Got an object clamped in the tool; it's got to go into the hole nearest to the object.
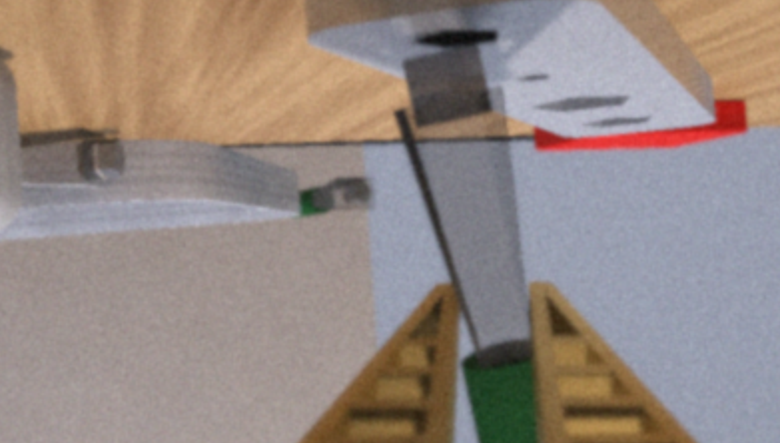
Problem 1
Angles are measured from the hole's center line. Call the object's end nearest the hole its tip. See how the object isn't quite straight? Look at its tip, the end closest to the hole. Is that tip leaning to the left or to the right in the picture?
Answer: Left
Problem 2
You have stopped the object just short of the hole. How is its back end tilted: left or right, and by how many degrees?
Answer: Right, 8.2°
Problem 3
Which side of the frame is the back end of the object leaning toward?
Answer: Right
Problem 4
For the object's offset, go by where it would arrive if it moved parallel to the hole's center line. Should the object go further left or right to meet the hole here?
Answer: right
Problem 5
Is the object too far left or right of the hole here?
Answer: left
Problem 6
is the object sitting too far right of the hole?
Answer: no
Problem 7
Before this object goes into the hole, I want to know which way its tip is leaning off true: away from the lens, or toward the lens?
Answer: Toward the lens
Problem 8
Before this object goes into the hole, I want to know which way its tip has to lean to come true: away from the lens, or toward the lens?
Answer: Away from the lens
